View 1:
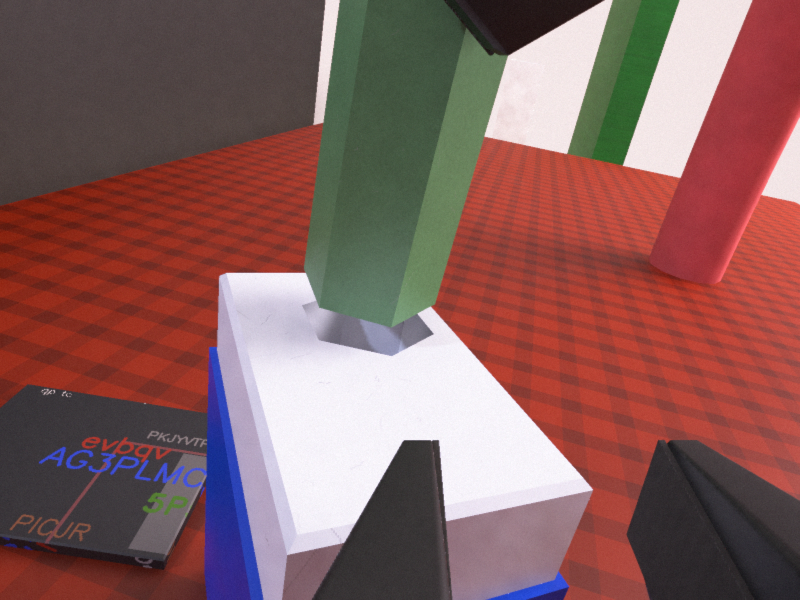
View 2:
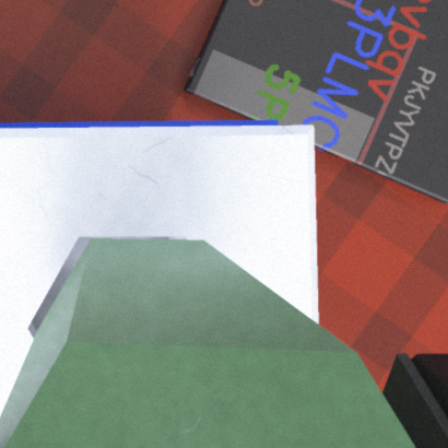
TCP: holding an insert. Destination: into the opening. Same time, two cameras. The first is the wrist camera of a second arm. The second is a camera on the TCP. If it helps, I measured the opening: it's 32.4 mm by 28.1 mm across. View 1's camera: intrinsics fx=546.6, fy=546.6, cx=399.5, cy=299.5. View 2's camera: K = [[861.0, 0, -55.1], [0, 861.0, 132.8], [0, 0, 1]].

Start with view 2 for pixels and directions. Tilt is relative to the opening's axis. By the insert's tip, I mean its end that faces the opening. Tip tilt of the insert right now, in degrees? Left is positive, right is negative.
-7.4°

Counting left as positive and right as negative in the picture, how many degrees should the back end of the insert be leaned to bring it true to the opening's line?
-7.4°

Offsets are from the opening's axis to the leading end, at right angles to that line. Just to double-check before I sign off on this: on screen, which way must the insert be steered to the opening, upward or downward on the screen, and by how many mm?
Downward, 0.7 mm

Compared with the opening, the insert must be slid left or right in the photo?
Left
